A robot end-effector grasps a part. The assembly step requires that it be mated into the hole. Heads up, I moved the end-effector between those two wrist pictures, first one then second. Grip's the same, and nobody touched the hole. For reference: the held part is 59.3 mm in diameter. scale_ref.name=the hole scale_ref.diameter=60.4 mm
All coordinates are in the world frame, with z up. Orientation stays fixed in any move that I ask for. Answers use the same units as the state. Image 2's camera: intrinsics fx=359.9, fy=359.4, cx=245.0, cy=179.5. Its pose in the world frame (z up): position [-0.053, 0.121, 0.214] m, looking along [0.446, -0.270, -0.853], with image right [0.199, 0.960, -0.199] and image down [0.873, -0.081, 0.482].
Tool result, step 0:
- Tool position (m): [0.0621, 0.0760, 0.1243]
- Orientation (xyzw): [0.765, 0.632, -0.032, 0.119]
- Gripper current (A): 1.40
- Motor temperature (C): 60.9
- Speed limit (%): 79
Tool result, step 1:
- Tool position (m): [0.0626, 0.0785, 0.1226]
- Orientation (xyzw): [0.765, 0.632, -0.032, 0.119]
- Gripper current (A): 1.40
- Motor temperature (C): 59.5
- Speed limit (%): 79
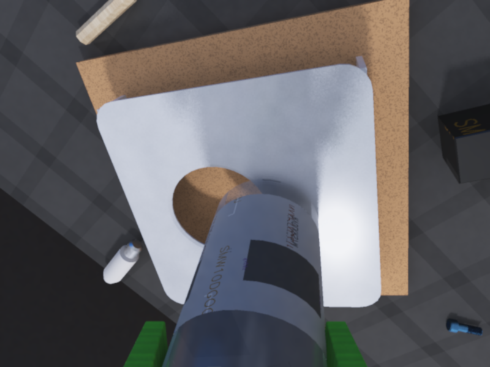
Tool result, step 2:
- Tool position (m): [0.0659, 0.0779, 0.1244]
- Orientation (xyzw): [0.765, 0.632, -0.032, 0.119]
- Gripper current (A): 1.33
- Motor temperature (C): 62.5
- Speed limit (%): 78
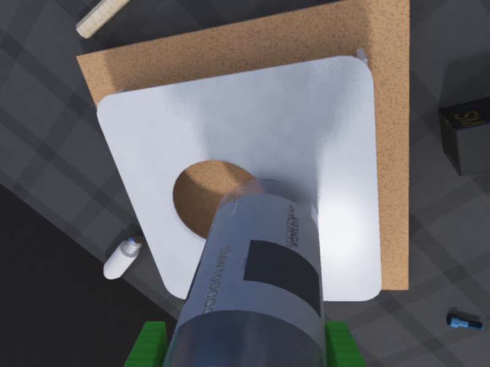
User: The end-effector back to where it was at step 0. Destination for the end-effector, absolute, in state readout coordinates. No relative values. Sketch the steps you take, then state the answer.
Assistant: Now at [0.0659, 0.0779, 0.1244]
Move by [-0.0038, -0.0019, -0.0001]
x: 0.0659 - 0.0038 = 0.0621
y: 0.0779 - 0.0019 = 0.0760
z: 0.1244 - 0.0001 = 0.1243
So: [0.0621, 0.0760, 0.1243]

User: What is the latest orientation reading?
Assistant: [0.765, 0.632, -0.032, 0.119]

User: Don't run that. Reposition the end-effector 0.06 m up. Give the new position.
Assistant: [0.0659, 0.0779, 0.1844]
